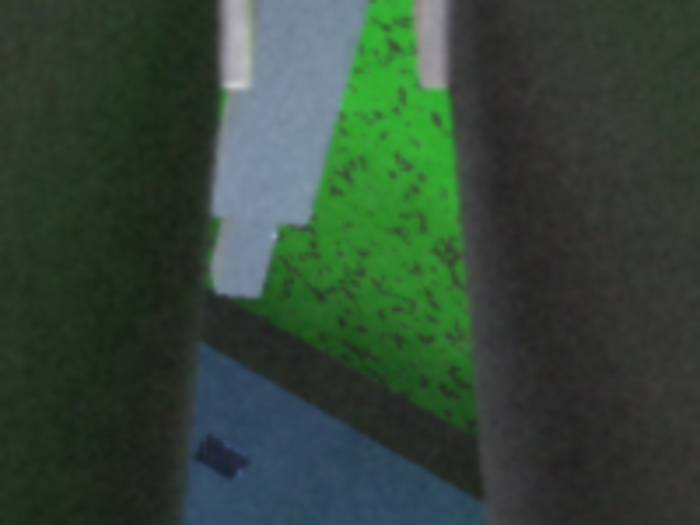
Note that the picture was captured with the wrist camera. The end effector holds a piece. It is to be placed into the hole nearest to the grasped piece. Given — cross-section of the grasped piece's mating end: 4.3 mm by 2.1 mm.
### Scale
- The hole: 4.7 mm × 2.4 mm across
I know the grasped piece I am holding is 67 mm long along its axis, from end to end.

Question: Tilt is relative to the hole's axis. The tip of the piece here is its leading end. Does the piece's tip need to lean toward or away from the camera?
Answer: It needs to lean toward the camera.

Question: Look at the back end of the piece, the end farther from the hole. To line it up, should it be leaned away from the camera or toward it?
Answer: Away

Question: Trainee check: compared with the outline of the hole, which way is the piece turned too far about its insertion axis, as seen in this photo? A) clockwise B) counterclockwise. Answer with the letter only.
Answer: B

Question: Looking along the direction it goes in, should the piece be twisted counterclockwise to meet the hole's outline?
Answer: No.

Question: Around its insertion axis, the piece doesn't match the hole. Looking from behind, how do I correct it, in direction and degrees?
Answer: Clockwise by 34°

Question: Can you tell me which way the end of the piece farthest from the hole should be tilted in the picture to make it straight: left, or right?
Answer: Left

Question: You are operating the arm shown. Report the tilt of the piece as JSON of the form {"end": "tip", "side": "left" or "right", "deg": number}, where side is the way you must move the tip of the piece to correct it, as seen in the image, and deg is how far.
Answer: {"end": "tip", "side": "right", "deg": 10}

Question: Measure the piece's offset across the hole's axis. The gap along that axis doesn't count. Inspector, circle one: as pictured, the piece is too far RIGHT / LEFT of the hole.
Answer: Right

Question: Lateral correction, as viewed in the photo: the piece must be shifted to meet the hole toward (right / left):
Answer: Left

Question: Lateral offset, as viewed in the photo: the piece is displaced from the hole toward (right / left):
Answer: Right

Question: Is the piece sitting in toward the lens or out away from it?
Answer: out
